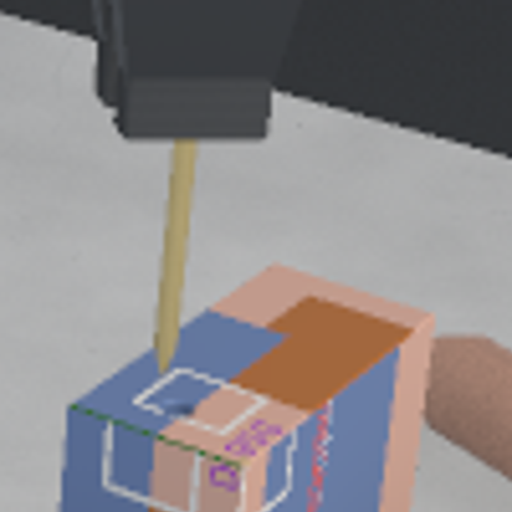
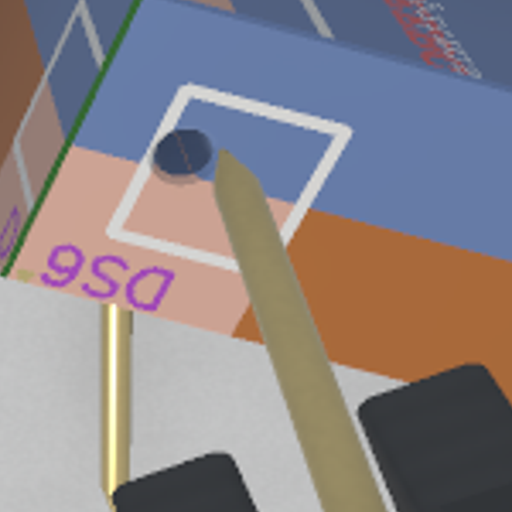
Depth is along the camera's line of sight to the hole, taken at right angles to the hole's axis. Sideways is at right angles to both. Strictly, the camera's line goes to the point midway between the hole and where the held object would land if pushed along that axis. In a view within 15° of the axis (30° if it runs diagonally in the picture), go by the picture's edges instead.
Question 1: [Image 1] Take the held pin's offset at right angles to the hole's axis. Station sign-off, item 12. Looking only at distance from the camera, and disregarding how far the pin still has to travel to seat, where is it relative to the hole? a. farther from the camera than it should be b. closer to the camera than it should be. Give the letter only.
a

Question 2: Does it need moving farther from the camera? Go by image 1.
No.

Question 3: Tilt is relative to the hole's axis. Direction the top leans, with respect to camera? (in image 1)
Toward the camera.

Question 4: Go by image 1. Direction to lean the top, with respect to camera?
Away from the camera.

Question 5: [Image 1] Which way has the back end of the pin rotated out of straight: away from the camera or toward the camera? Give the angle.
Toward the camera, 2°

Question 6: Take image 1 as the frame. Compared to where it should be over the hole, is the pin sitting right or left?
left

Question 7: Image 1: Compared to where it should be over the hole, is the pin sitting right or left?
left
